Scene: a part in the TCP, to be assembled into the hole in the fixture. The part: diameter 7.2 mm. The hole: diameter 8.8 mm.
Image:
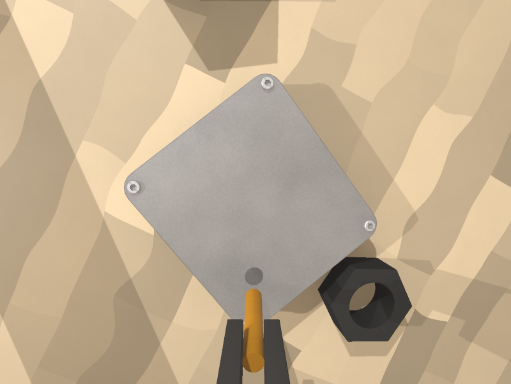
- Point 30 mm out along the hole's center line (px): (264, 304)

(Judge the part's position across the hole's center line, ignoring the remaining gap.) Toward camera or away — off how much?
5 mm away from the camera.

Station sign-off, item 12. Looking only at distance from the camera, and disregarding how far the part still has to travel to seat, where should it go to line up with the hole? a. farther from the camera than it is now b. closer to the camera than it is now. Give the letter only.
b
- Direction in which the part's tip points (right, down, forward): [0.00, -0.19, 0.98]
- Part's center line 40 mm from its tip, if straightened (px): (269, 346)
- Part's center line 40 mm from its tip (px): (253, 355)

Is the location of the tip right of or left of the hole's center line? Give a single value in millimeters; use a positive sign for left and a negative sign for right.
3

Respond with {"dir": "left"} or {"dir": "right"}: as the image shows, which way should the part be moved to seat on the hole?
{"dir": "right"}
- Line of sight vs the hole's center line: 21.8°
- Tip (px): (253, 296)
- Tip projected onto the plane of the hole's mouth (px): (251, 288)
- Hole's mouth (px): (254, 276)

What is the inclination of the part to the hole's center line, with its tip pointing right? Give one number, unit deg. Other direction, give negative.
8.7

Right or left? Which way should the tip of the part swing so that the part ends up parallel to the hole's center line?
Left
